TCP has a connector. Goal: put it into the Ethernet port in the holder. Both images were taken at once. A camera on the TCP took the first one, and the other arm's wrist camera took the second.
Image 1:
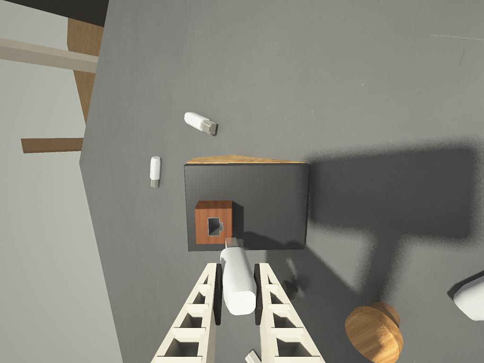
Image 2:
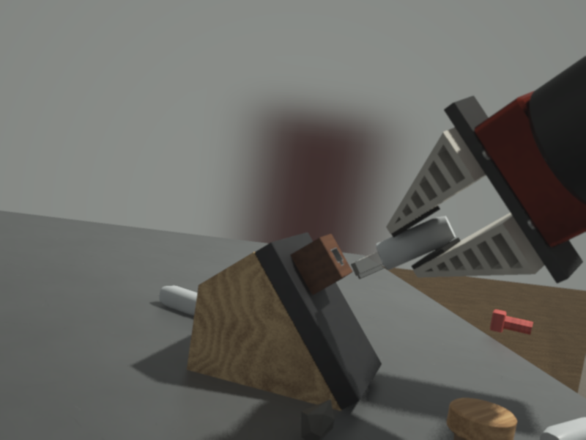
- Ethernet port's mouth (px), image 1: (213,226)
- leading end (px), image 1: (230,246)
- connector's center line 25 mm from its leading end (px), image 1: (235,267)
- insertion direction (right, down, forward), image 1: [-0.03, -0.21, 0.98]
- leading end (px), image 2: (355,268)
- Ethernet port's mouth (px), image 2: (337,255)
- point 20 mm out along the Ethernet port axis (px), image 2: (369,236)
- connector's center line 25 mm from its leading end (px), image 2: (400,248)
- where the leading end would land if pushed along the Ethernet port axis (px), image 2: (343,275)
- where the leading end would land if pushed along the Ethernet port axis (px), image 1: (230,240)
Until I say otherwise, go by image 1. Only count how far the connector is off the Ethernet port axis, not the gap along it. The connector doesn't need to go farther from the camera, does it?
No, it doesn't.
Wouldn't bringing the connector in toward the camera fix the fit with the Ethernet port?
Yes
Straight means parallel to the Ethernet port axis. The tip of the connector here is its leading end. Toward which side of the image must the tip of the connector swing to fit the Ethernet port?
Right
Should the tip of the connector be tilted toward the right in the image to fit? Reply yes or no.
yes
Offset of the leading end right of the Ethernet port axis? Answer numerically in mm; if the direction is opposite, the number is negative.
12
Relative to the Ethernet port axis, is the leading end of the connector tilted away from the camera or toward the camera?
away
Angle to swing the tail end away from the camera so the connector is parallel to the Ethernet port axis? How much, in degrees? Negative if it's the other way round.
2.0
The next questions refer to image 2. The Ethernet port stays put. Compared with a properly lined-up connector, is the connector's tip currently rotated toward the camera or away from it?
The tip is rotated 1.6° toward the camera.
